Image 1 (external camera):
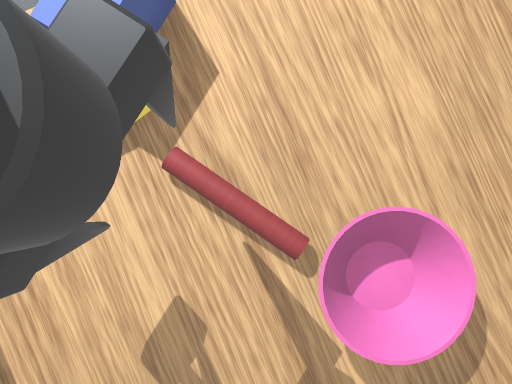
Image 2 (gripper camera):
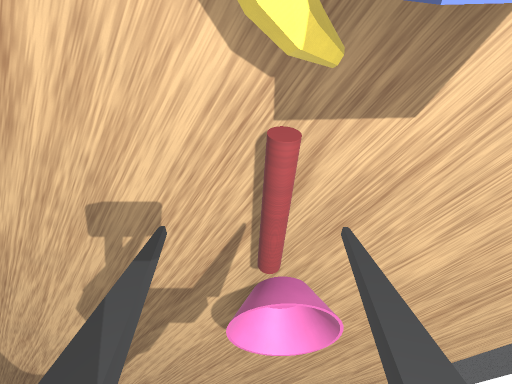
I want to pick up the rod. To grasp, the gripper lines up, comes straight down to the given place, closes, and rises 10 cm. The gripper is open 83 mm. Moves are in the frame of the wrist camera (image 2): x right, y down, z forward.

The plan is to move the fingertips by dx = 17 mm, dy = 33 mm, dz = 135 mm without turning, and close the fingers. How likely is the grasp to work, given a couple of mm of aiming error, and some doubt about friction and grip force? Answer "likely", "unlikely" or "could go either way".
likely

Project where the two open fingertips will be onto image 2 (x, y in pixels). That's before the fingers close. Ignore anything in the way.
(230, 243) and (314, 243)

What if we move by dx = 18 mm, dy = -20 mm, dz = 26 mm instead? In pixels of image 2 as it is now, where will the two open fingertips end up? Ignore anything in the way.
(214, 187) and (359, 188)

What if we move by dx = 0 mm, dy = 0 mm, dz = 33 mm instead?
(184, 221) and (324, 222)

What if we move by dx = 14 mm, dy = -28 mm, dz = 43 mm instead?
(210, 175) and (341, 176)

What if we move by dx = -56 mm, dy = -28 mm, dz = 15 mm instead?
(69, 172) and (227, 173)
